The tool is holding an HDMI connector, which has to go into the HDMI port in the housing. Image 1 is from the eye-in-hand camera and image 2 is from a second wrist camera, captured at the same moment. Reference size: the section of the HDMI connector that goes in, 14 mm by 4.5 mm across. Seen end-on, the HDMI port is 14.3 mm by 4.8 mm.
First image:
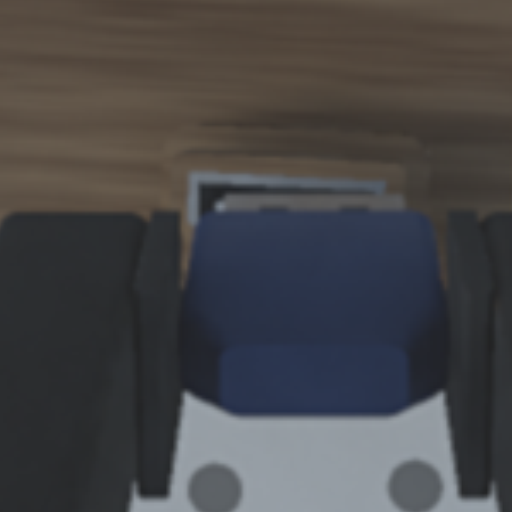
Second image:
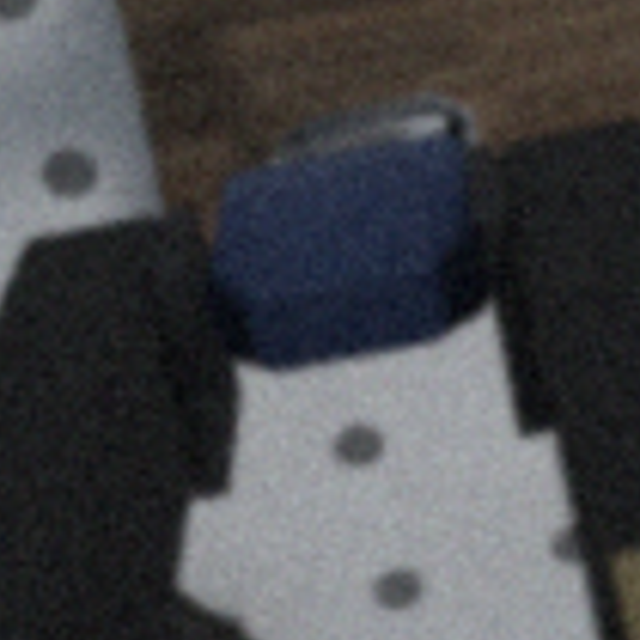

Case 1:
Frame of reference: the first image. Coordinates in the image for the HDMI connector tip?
(314, 220)
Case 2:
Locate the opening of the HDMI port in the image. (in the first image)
(285, 215)
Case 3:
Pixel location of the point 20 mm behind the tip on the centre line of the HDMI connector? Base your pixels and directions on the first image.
(314, 302)
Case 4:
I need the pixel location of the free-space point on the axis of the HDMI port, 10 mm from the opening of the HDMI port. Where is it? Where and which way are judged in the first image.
(276, 224)
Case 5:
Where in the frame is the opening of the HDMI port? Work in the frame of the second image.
(376, 139)
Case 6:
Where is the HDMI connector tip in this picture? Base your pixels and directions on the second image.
(348, 163)
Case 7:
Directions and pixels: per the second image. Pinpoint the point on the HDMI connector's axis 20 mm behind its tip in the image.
(348, 244)
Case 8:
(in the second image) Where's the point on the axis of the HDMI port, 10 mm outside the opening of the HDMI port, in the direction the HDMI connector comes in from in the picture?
(390, 202)
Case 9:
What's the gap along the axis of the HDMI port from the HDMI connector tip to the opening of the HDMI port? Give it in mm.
3.0 mm
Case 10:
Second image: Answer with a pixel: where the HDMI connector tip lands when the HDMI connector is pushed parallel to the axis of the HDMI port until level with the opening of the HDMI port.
(344, 144)
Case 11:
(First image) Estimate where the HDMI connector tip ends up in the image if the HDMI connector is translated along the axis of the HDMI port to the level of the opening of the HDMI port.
(316, 217)
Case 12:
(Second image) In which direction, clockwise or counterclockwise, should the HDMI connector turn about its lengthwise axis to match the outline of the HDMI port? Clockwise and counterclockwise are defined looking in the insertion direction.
clockwise
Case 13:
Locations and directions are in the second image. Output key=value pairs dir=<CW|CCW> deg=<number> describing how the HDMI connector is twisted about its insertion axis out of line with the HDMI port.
dir=CCW deg=2.4
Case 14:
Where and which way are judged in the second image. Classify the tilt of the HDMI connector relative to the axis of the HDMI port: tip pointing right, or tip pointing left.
right
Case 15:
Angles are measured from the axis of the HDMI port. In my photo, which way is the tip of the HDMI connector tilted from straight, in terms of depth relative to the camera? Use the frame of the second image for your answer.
Away from the camera
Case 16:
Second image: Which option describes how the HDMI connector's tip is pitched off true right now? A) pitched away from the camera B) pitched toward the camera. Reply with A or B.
A
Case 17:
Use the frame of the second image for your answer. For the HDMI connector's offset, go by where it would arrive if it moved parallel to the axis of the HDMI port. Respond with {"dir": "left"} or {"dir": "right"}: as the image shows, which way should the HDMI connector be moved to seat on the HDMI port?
{"dir": "right"}
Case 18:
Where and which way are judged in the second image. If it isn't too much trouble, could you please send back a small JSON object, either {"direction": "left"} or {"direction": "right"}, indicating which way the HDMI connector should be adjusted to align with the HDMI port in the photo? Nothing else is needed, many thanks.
{"direction": "right"}
